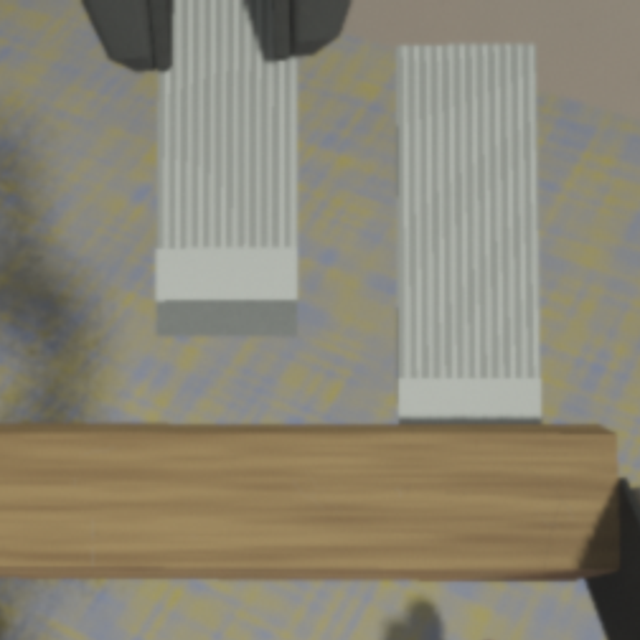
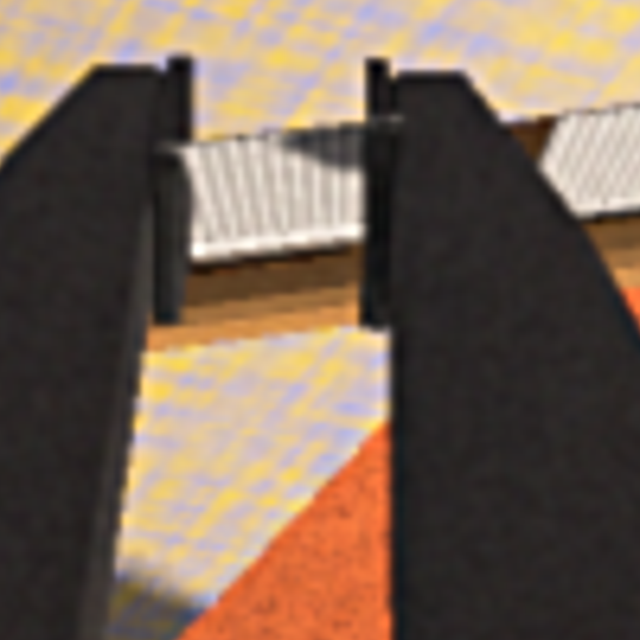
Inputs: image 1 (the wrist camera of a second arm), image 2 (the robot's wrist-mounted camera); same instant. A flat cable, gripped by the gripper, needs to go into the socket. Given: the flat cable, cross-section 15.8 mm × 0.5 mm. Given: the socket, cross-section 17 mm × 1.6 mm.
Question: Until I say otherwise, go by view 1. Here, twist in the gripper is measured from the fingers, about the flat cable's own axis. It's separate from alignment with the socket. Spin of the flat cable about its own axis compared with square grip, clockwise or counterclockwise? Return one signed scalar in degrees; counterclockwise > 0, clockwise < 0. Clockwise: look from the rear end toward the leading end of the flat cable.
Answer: 8
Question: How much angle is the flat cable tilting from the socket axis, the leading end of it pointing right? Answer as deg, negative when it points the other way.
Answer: 0
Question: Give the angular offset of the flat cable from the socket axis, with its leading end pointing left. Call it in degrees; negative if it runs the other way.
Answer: 0
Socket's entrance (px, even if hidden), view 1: (190, 431)
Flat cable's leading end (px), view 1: (226, 335)
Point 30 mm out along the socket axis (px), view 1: (192, 173)
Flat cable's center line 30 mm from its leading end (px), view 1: (227, 78)
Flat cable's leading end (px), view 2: (292, 248)
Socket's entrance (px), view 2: (246, 256)
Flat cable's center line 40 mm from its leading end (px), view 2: (281, 158)
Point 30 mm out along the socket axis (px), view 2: (232, 196)
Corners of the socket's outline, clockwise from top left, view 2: (145, 259), (344, 233), (346, 252), (147, 278)
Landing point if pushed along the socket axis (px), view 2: (294, 267)
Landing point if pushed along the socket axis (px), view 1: (226, 428)
